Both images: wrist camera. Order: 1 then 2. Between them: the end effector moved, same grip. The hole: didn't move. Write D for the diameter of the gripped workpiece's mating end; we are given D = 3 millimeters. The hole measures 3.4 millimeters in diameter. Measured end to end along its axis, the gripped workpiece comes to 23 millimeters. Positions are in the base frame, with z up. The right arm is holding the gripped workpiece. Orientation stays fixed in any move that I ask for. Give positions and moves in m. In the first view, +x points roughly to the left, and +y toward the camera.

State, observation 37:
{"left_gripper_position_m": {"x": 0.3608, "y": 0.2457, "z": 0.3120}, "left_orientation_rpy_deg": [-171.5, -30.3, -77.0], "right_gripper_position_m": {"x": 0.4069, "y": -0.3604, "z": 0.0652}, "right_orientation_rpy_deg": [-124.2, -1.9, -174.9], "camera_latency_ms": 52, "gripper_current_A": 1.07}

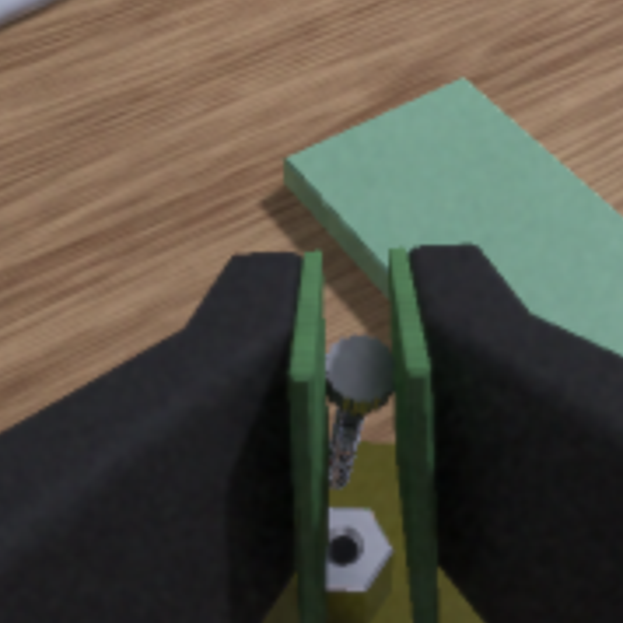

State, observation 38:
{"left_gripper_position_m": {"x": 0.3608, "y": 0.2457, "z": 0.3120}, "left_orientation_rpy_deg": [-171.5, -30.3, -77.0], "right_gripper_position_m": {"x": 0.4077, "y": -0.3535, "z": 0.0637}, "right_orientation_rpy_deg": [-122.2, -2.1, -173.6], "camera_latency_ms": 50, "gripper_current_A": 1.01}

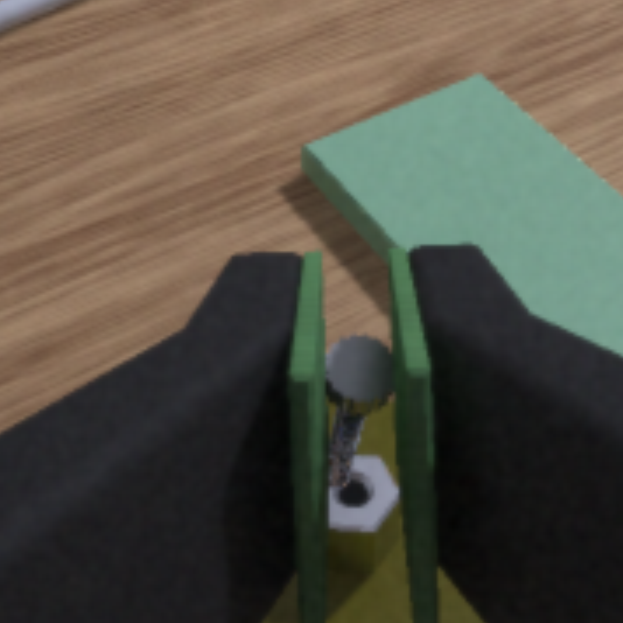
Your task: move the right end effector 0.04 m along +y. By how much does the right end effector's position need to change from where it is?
{"x": 0.0000, "y": 0.0400, "z": 0.0000}

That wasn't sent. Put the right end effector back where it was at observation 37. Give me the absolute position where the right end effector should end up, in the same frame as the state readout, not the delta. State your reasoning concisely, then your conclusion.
Now at {"x": 0.4077, "y": -0.3535, "z": 0.0637}
Move by {"x": -0.0008, "y": -0.0069, "z": 0.0015}
x: 0.4077 - 0.0008 = 0.4069
y: -0.3535 - 0.0069 = -0.3604
z: 0.0637 + 0.0015 = 0.0652
Final answer: {"x": 0.4069, "y": -0.3604, "z": 0.0652}
